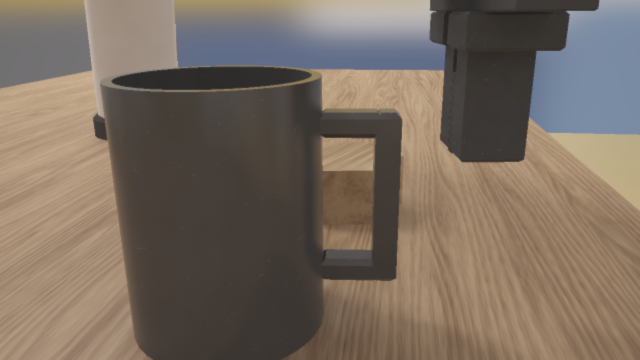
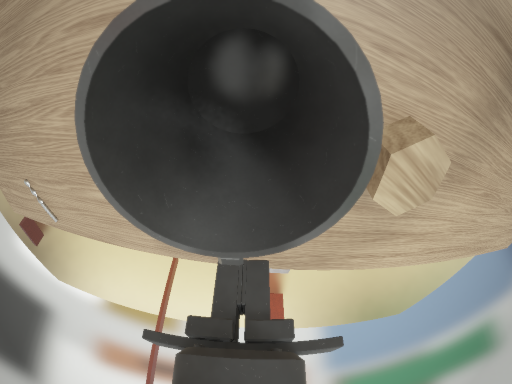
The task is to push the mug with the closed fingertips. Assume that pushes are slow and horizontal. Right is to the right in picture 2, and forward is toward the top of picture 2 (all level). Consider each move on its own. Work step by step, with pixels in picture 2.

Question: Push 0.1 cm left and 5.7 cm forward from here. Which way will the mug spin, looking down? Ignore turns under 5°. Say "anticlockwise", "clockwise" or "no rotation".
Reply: Center of mass: (236, 111)
Path: (244, 267) to (236, 201)
The line of the push goes through the center of mass.
That leaves almost no lever to turn it.
Answer: no rotation

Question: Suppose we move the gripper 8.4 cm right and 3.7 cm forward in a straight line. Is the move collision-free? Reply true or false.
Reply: Path of the gripper's tip: (244, 267) to (390, 227)
Height above the table: 6.6 cm to 6.6 cm
Nothing is in the way.
Answer: true
